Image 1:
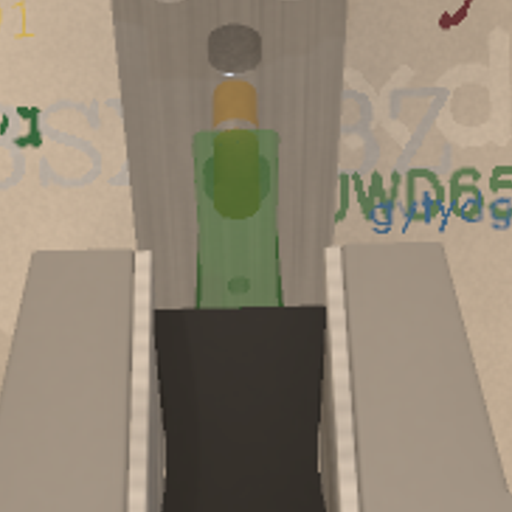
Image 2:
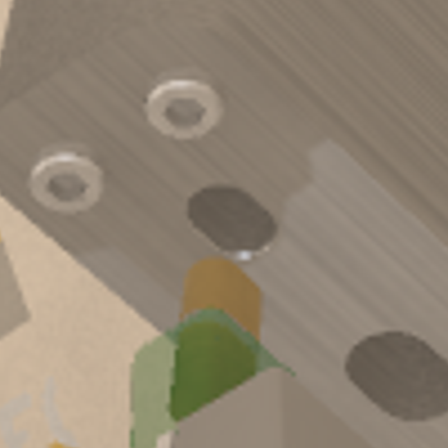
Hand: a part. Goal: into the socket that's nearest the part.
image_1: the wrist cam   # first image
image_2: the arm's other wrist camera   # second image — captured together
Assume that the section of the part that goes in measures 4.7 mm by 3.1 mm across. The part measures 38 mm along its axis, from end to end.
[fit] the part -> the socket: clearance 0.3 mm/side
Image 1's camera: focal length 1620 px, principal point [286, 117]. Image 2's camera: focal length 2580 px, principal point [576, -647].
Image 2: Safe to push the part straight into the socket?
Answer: Yes. It's lined up and straight, so slide it straight in.
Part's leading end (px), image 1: [235, 100]
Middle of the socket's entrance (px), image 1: [234, 50]
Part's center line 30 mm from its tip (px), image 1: [243, 496]
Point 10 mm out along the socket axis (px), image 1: [236, 160]
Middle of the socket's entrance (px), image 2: [231, 221]
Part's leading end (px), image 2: [224, 286]
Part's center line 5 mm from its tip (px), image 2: [216, 360]
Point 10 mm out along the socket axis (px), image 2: [215, 366]
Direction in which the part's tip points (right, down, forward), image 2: [-0.04, -0.44, 0.90]
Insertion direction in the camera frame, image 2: [-0.04, -0.44, 0.90]
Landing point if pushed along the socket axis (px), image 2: [231, 221]
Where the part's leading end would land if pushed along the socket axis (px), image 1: [234, 50]
